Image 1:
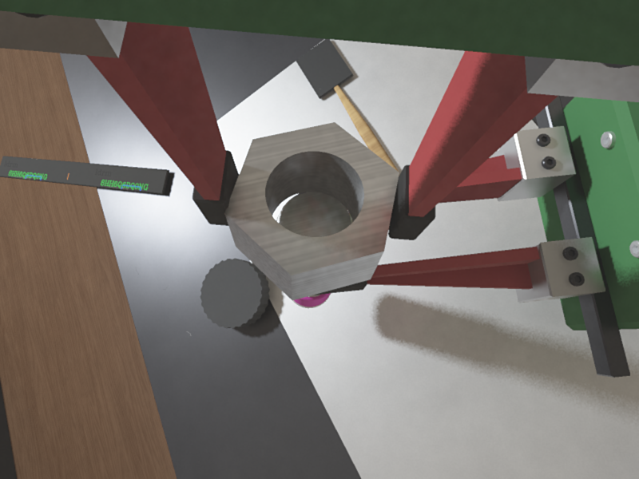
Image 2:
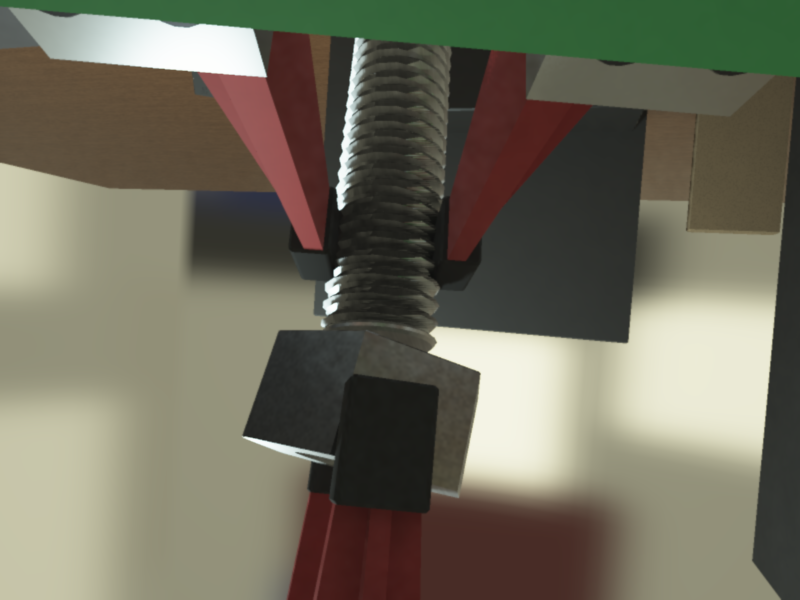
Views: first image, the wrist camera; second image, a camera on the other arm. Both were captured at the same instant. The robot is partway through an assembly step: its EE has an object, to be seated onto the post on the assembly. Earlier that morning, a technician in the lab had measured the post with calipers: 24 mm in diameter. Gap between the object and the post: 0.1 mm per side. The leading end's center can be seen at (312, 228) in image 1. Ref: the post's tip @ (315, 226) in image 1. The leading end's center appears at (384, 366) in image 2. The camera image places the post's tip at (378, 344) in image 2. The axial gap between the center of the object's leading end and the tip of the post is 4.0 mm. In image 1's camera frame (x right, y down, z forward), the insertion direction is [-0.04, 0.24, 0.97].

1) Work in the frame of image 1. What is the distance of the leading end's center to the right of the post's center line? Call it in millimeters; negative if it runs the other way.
-0.9
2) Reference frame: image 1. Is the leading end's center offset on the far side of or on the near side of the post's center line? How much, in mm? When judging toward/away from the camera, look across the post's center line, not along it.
1.9 mm to the near side
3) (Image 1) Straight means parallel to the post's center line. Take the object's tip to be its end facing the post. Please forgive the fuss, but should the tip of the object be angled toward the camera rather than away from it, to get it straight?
No
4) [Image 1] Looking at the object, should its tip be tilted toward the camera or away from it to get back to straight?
away
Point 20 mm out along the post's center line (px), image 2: (369, 447)
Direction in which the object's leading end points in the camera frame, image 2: [0.24, -0.90, 0.35]
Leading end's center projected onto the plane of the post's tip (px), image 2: (386, 346)
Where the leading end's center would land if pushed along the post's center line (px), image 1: (311, 231)
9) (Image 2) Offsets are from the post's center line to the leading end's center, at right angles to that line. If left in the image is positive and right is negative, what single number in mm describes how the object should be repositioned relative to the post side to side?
+1.7 mm
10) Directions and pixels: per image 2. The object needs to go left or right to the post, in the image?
Left
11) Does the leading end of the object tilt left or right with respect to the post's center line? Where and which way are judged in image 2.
Right
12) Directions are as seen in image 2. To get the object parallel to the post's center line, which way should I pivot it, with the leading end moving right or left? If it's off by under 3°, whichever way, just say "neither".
Left
